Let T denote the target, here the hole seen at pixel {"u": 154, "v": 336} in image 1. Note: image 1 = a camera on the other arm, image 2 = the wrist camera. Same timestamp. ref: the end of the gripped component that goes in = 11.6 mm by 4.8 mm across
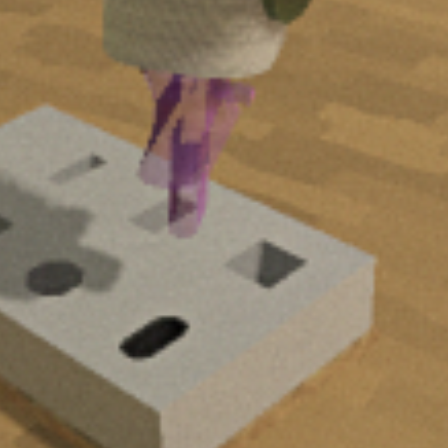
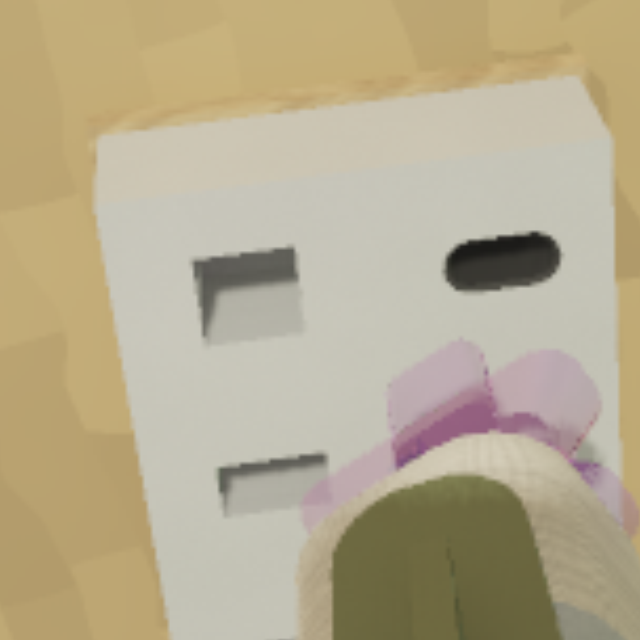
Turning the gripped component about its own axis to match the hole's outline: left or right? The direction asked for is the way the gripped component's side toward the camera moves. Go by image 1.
left
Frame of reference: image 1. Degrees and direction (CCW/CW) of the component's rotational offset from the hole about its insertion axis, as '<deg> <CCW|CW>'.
30 CCW
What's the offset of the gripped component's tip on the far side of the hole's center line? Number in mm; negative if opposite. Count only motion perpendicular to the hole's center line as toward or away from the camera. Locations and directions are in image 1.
8.5
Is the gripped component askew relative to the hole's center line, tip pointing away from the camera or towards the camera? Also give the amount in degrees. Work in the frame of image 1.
0 degrees
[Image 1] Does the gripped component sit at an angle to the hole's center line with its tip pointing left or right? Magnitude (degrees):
left, 4 degrees
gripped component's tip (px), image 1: (187, 220)
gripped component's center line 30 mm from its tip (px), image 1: (195, 59)
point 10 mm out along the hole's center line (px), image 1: (151, 290)
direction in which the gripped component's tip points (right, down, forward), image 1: [-0.12, 0.81, 0.57]
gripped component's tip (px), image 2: (434, 374)
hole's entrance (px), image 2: (502, 262)
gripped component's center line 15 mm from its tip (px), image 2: (449, 456)
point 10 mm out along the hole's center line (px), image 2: (519, 308)
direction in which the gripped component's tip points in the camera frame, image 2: [-0.07, -0.39, 0.92]
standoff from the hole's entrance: 17.9 mm
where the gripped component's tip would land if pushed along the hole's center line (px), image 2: (411, 286)
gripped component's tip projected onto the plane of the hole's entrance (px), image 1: (190, 305)
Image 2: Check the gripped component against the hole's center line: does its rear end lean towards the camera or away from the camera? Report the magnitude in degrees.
towards, 3 degrees
